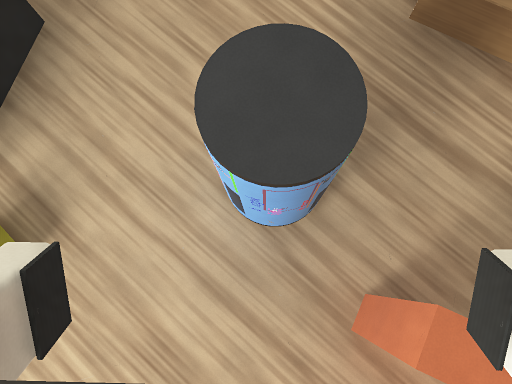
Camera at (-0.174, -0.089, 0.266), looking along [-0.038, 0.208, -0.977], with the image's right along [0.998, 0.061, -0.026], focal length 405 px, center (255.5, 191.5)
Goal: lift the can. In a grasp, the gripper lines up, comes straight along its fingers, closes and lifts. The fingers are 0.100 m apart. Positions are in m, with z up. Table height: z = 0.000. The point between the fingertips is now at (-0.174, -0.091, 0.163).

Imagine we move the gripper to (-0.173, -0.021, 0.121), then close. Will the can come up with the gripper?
Yes
